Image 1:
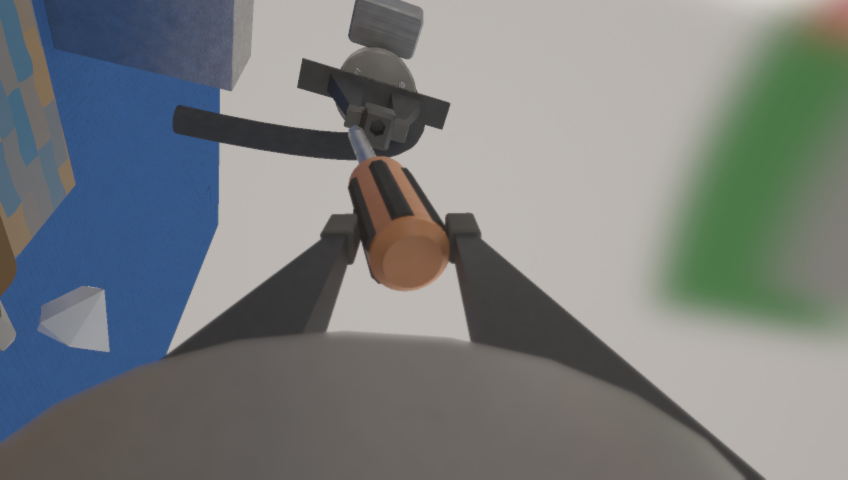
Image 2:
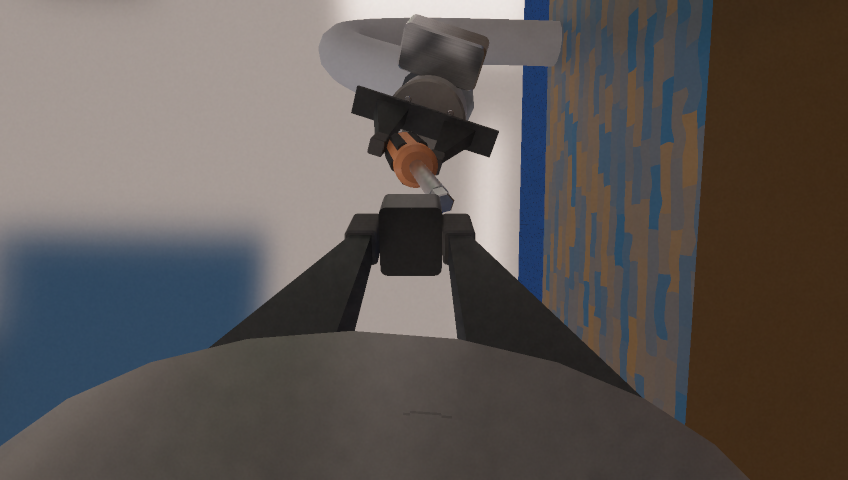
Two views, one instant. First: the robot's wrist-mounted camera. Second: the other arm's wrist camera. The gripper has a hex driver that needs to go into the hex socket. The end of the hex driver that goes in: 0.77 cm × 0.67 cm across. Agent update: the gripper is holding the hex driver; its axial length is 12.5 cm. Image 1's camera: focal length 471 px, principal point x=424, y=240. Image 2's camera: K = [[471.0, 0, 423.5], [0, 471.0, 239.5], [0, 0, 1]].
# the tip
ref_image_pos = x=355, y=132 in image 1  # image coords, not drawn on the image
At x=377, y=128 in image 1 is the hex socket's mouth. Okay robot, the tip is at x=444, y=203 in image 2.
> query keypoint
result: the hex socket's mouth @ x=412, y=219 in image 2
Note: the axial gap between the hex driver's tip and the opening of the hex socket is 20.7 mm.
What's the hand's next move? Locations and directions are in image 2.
Tilt the hex driver's back end 9° right, pivoting on its tip. Roll it 17° clockwise, as seen from its back end. Shift the hex driver 10.8 mm left and 0.8 mm towards the camera. Then slide it straight in.
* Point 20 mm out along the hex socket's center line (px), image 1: x=377, y=137
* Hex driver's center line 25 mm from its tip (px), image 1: x=362, y=147
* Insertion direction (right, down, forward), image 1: [-0.10, -0.43, 0.90]
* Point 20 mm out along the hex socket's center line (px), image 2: x=413, y=202
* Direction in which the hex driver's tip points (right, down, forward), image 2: [0.15, 0.33, -0.93]
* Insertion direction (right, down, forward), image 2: [0.00, 0.33, -0.94]
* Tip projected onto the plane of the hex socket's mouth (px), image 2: x=446, y=220
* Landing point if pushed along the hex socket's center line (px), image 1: x=356, y=123
